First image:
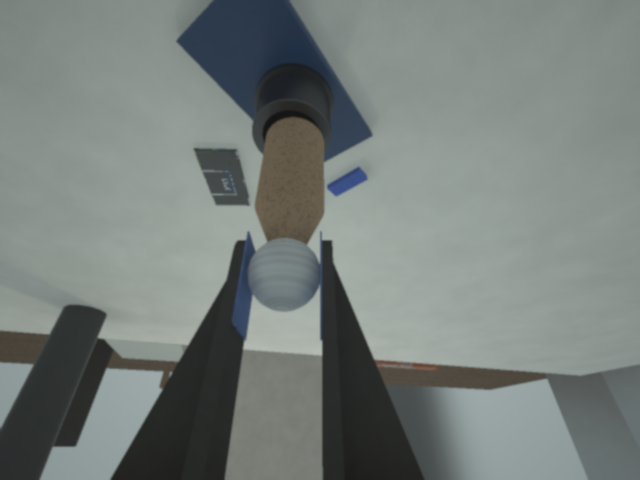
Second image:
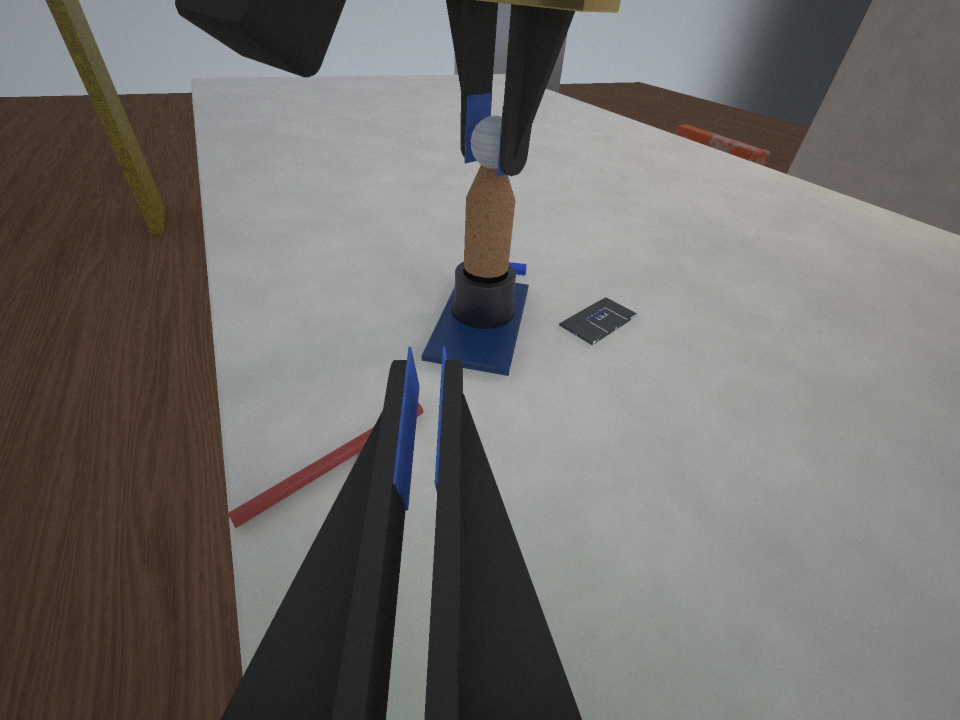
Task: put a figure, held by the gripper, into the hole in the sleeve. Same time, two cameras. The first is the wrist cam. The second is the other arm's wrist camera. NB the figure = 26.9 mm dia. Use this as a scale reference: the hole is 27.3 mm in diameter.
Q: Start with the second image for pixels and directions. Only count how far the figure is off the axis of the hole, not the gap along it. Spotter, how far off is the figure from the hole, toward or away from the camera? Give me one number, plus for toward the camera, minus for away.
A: -2 mm

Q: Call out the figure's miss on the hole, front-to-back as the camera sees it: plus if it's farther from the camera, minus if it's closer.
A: +2 mm
